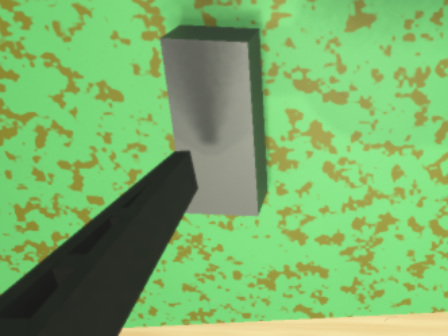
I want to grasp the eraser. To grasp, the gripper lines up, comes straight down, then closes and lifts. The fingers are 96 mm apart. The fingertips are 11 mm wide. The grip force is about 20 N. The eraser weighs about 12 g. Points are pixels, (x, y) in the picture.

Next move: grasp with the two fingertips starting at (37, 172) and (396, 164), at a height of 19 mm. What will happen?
The fingers miss it, and close on air.
